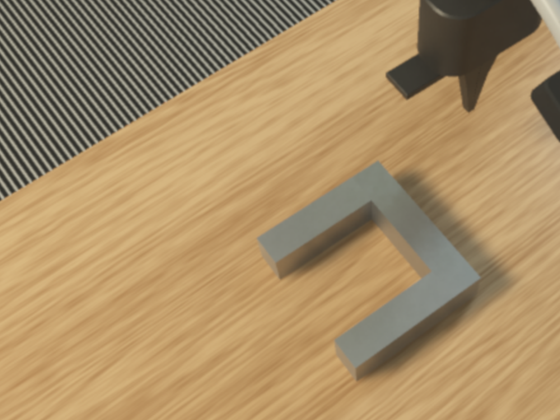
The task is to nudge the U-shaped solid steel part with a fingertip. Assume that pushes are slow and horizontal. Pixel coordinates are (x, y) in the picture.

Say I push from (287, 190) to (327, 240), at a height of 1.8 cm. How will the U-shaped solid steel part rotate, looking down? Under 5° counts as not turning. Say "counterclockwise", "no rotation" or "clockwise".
counterclockwise
